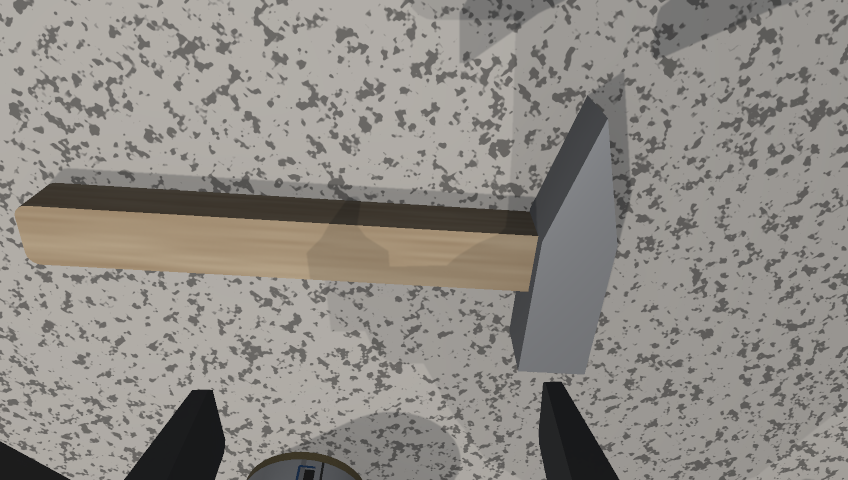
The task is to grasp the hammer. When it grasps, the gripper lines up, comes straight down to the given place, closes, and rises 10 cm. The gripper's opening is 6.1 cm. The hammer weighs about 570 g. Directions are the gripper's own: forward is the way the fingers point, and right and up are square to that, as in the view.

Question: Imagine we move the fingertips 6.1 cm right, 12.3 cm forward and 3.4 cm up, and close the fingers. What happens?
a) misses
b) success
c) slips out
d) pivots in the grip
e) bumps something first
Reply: a
